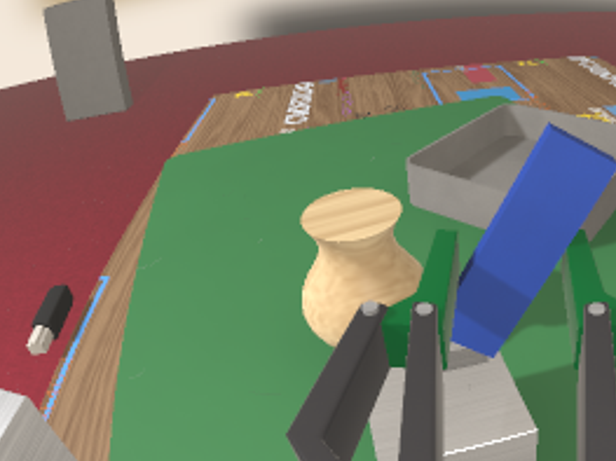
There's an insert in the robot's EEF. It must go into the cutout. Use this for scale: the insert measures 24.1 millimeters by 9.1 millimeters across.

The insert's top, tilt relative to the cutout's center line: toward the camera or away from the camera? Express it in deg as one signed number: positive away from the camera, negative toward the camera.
+4
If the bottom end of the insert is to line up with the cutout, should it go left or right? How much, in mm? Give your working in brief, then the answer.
Tip at (463, 338), cutout at (454, 360)
Gap along the axis ≈ 11.9 mm
Pushed straight in, it lands at (465, 360)
Its miss has a component of 11.3 px right
Scale that way ≈ 2.66 px/mm
Offset = 11.3 / 2.66 = 4.2 mm
So: 4.2 mm left
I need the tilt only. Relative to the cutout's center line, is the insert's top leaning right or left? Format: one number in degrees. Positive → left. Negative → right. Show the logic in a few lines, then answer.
Tip at (463, 338)
50 mm back along its center line: (531, 229)
If it were straight, that would be at (455, 222)
The difference has a component of 77.4 px right
At about 3.16 px/mm, that's 77.4 / 3.16 = 24.5 mm
Its top leans asin(24.5 / 50) = 29° that way, so its tip points left
So: -29
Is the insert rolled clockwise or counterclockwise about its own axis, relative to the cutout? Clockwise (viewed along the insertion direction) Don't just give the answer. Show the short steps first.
Across its tip, its midline runs from (433, 326) to (493, 350)
Matched to the cutout, that would run from (434, 333) to (491, 343)
So it's rolled about 19° clockwise
So: Clockwise
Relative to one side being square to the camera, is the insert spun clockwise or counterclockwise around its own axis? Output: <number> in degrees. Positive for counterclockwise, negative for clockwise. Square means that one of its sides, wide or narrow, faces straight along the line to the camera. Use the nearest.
+16
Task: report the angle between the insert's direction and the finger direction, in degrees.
98
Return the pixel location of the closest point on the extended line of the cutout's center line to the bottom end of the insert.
(451, 338)
